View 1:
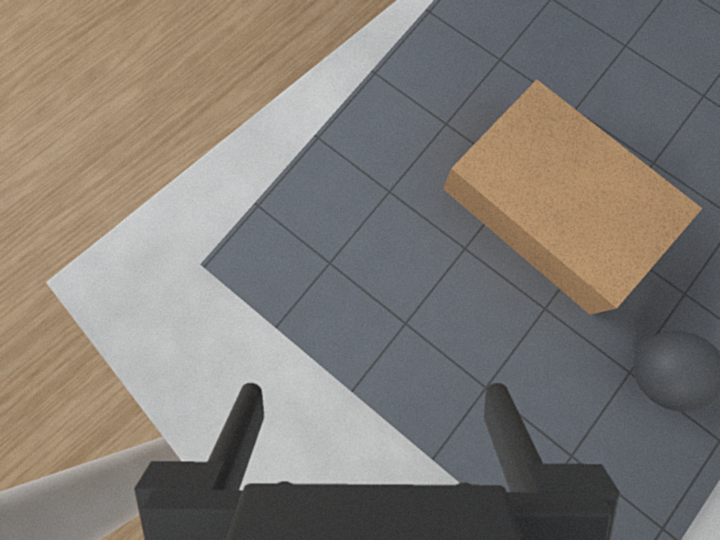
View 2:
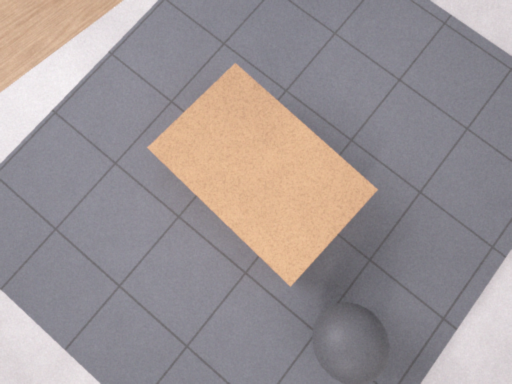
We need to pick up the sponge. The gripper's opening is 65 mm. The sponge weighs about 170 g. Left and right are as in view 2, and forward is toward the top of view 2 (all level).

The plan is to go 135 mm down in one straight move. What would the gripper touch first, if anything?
The table
